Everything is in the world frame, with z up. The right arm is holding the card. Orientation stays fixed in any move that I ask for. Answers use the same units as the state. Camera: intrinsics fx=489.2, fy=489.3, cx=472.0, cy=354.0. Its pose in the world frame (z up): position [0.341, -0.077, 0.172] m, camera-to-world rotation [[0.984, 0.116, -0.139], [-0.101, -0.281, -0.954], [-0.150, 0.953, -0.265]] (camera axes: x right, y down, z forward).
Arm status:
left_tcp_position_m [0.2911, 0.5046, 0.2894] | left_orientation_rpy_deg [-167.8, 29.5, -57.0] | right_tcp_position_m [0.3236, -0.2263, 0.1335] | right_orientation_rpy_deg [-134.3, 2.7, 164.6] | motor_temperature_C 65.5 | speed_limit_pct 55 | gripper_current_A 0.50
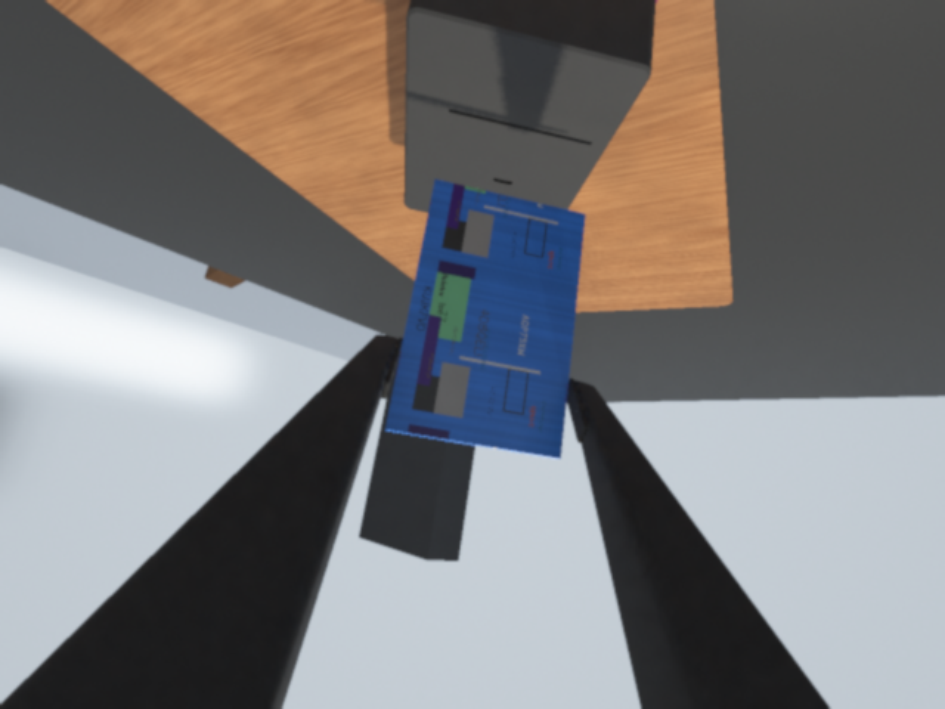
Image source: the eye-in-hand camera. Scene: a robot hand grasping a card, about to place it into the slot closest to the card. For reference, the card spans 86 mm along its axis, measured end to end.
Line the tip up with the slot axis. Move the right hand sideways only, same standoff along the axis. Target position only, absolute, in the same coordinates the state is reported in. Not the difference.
[0.3230, -0.2302, 0.1335]
